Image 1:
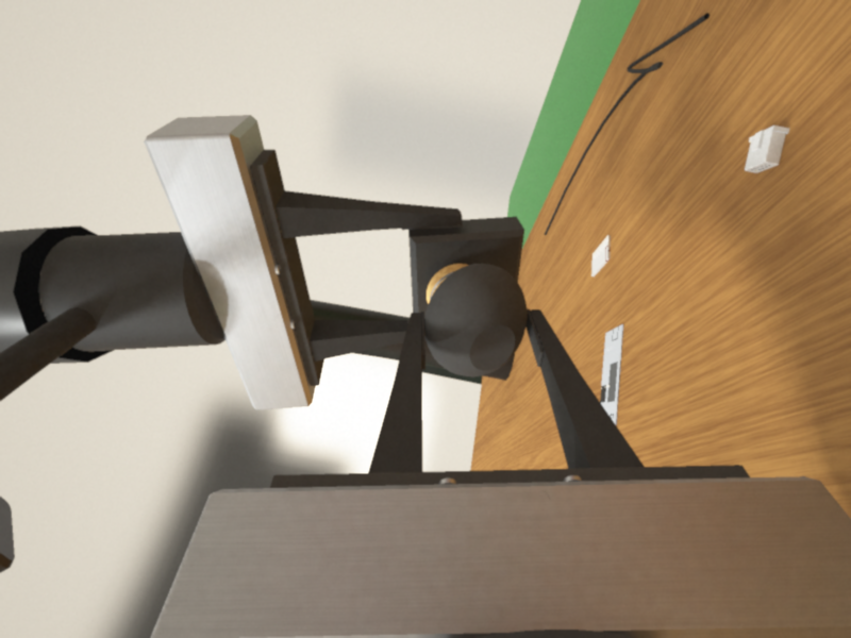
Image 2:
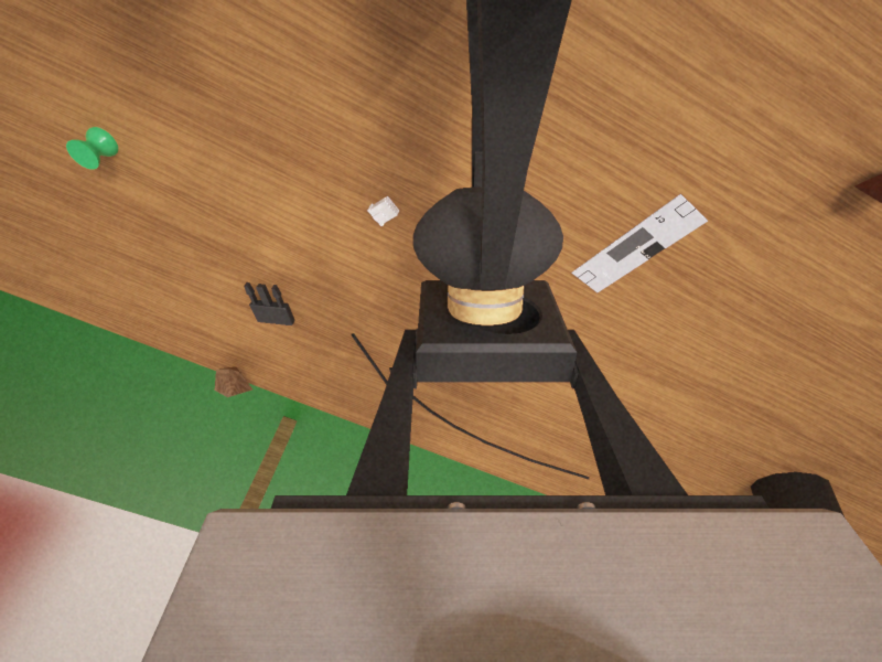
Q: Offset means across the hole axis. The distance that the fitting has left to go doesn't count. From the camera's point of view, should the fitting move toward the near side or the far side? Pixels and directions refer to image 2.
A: Toward the far side.
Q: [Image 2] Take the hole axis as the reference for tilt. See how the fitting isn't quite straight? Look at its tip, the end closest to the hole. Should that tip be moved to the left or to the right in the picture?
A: Left
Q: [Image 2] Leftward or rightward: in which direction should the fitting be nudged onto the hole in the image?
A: Rightward
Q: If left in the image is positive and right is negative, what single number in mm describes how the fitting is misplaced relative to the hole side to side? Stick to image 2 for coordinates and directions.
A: +7.7 mm
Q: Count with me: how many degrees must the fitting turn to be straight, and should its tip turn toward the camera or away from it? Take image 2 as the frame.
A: 11 degrees, away from the camera.
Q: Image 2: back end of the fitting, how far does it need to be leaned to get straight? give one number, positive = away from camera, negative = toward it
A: -11°
